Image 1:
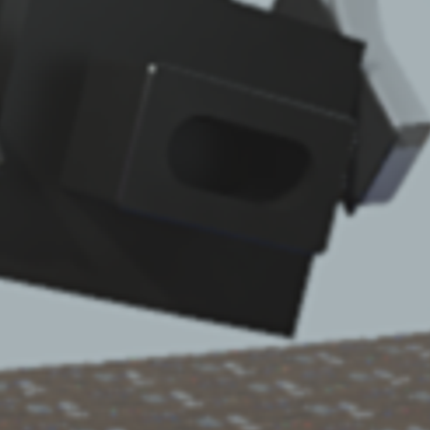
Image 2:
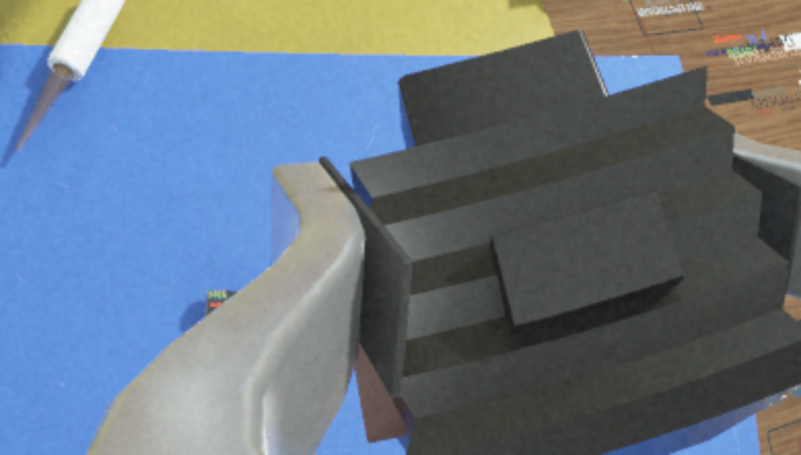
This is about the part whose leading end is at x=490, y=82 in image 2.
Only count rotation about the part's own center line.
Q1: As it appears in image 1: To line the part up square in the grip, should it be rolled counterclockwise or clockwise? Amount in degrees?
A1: 16.6 degrees counterclockwise
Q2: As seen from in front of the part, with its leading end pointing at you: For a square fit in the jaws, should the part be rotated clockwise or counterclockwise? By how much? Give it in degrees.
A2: 16.6 degrees counterclockwise
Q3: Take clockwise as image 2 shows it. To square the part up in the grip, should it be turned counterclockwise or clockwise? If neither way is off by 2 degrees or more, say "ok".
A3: Clockwise
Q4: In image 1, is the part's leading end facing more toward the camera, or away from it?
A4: Toward
